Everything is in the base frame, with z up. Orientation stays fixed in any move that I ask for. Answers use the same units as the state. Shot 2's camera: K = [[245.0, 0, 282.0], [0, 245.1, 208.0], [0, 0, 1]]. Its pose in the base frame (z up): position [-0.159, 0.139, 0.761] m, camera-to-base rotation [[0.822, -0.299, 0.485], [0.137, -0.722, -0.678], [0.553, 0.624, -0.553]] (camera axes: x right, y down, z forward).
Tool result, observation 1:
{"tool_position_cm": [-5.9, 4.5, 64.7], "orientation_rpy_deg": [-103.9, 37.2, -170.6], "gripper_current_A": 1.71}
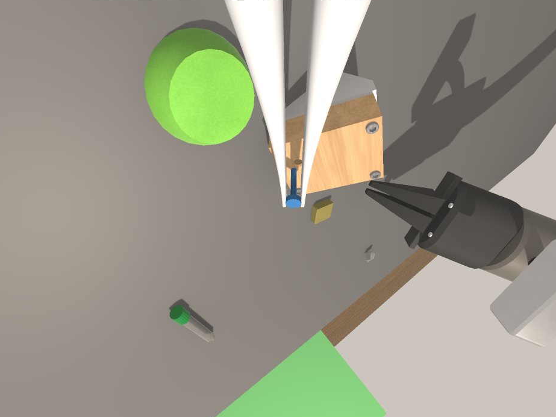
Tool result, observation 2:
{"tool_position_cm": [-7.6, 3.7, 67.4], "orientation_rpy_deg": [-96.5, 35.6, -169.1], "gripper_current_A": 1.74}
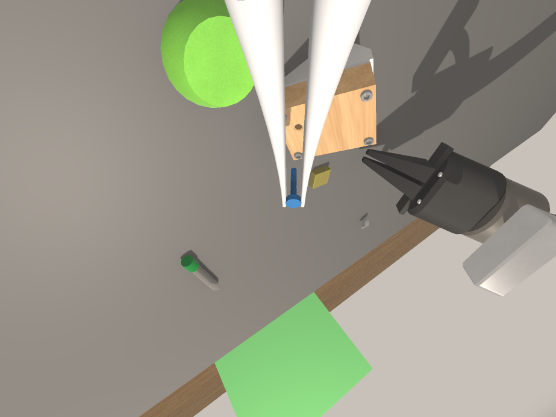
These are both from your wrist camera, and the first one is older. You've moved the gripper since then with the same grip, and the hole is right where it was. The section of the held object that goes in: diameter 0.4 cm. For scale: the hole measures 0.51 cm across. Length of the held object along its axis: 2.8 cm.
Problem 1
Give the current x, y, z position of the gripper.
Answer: [-7.6, 3.7, 67.4]
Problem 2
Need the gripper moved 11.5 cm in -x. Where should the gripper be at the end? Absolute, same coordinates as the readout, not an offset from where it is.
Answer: [-19.1, 3.7, 67.4]
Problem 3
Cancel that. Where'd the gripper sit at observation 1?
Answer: [-5.9, 4.5, 64.7]
